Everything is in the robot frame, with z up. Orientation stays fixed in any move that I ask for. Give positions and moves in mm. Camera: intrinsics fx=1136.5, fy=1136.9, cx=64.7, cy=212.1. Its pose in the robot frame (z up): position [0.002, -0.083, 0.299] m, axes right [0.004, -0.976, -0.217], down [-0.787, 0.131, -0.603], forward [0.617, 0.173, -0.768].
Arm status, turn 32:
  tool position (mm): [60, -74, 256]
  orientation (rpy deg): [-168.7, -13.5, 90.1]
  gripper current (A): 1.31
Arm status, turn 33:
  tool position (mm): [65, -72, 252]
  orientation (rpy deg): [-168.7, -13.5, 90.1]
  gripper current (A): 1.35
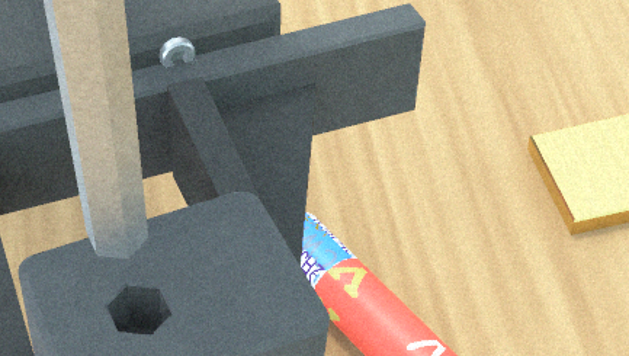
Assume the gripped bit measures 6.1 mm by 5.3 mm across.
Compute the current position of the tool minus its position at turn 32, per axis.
[5, 2, -4]

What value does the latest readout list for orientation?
[-168.7, -13.5, 90.1]

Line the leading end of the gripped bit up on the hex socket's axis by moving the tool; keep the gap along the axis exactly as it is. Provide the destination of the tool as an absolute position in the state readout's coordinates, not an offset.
[60, -74, 252]
